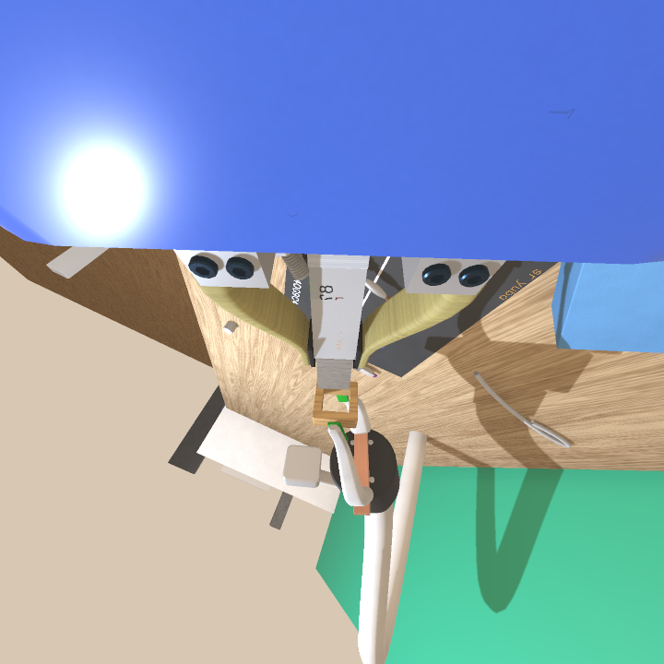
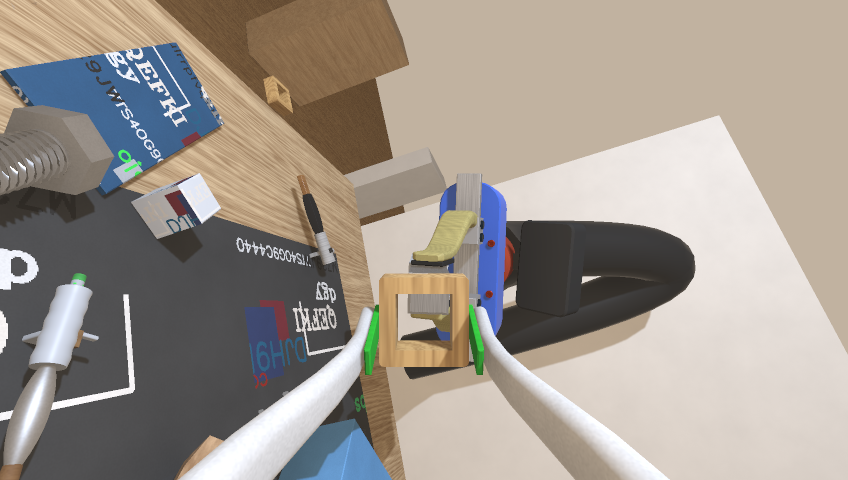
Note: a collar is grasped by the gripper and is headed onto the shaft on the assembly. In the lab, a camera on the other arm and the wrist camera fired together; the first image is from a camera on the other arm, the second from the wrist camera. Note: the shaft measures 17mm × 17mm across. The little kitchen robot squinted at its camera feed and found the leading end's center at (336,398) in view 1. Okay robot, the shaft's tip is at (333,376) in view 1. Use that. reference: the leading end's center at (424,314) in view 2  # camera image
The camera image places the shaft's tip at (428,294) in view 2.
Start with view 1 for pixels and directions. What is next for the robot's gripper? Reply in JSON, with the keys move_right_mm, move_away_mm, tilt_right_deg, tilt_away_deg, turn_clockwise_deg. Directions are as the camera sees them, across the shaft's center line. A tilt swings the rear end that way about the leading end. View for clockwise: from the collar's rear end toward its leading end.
{"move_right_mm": -2.0, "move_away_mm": -1.9, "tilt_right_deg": 0, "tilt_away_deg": 0, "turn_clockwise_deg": 2}
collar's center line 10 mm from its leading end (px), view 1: (335,406)
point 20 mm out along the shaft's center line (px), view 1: (333,394)
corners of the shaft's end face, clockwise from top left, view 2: (411,275), (447,276), (446,312), (409,311)
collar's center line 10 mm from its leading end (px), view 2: (424,321)
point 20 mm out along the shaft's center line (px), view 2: (429,304)
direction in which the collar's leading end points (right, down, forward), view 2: [0.00, -0.04, 1.00]
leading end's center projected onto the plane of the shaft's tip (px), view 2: (424,299)
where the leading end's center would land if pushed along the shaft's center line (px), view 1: (337,374)

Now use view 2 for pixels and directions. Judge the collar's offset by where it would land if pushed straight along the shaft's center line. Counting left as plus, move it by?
-1.9 mm

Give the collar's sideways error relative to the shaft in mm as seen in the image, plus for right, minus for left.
-1.9 mm
